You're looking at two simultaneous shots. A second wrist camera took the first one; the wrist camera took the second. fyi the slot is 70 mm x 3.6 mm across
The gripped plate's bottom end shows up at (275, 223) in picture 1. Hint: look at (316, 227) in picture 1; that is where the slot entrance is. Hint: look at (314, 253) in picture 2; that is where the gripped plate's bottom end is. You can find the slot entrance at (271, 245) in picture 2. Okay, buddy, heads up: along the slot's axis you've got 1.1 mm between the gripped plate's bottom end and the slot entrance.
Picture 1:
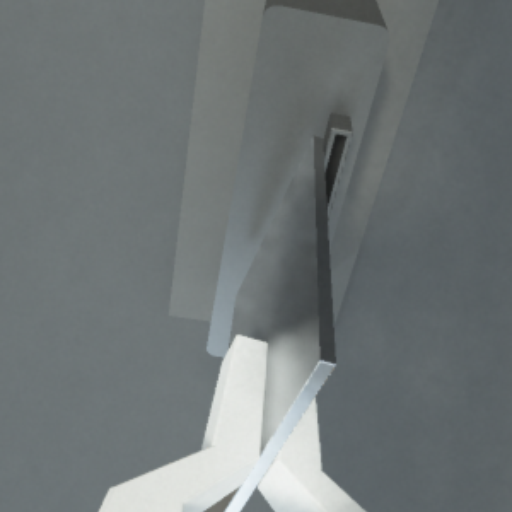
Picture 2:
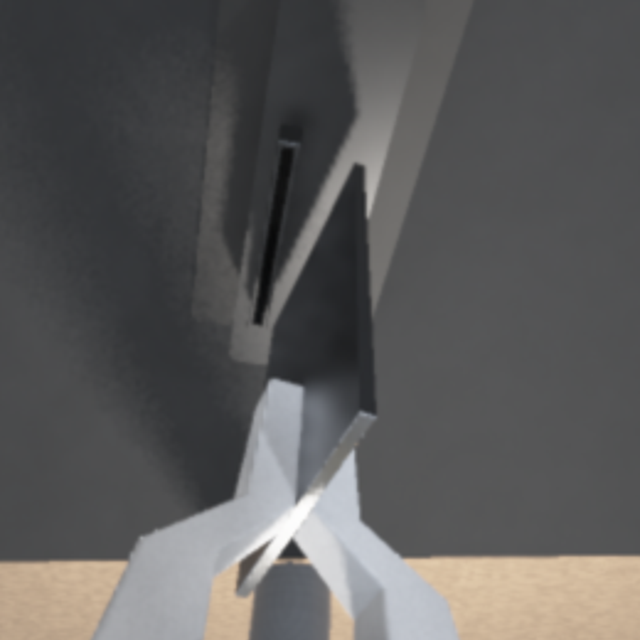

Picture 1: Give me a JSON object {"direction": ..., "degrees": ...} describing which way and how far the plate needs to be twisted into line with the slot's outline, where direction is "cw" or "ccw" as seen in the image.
{"direction": "ccw", "degrees": 11.1}
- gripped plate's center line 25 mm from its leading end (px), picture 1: (271, 279)

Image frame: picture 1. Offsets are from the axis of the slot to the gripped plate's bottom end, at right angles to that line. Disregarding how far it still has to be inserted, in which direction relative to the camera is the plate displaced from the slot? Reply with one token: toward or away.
toward

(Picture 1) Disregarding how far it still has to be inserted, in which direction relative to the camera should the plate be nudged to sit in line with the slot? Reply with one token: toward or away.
away
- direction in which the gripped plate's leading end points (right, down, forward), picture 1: [0.00, -0.49, 0.87]

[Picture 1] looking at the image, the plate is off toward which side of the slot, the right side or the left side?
the left side

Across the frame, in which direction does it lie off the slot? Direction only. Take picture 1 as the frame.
left
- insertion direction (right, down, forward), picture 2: [0.00, -0.53, 0.85]
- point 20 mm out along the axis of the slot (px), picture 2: (263, 291)
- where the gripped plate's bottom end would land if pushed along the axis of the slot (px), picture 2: (314, 251)
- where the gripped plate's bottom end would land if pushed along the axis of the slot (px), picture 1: (275, 221)
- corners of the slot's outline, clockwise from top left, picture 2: (281, 146), (295, 148), (262, 326), (251, 324)
